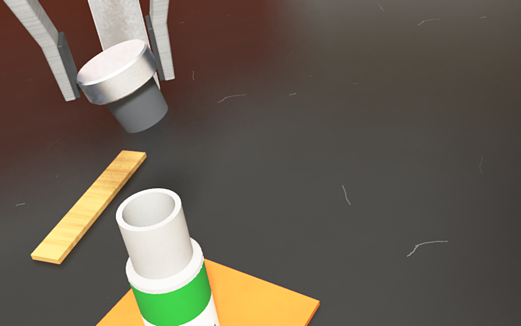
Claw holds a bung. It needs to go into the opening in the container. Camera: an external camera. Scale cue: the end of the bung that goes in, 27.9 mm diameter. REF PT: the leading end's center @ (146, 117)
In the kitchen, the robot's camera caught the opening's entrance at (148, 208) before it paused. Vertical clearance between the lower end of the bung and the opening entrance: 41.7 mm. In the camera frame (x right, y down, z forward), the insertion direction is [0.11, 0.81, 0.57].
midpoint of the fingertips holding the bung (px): (120, 81)
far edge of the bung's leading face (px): (143, 107)
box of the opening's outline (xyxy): [121, 191, 175, 227]
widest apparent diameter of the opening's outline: 55 px
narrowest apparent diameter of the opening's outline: 33 px
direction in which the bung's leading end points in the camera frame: [0.38, 0.74, 0.55]
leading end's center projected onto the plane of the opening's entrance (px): (163, 180)

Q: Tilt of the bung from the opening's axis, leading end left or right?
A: right

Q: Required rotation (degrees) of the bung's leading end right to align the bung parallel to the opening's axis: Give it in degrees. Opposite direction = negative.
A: -15

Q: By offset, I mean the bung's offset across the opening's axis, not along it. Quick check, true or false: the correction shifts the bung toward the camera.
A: True
